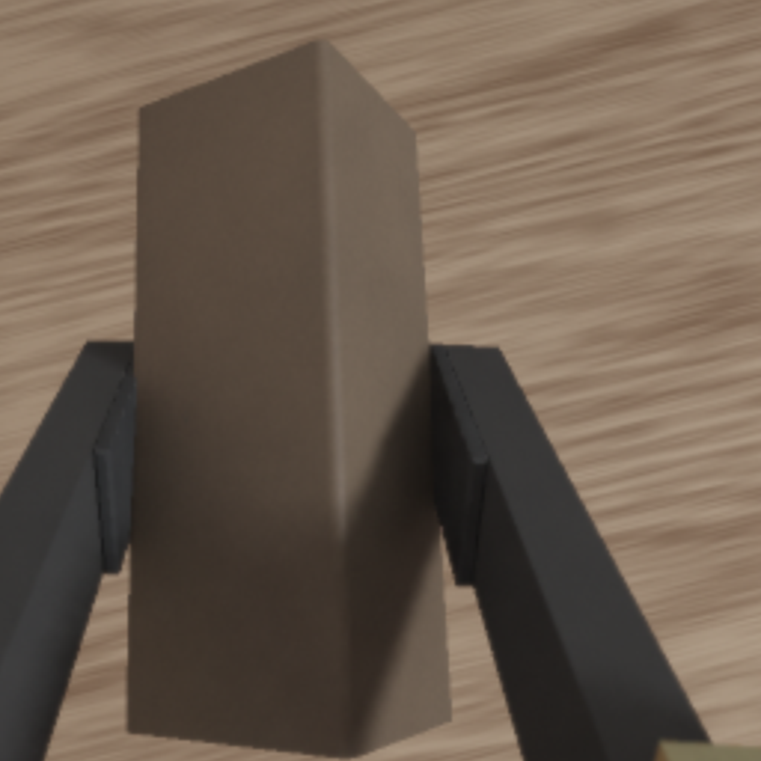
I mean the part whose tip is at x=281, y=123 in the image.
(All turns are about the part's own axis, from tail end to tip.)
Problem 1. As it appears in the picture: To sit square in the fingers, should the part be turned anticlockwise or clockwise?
clockwise
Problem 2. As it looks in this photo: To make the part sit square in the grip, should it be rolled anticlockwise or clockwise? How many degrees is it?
clockwise, 30°
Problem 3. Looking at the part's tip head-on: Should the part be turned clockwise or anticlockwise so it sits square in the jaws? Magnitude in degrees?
anticlockwise, 30°
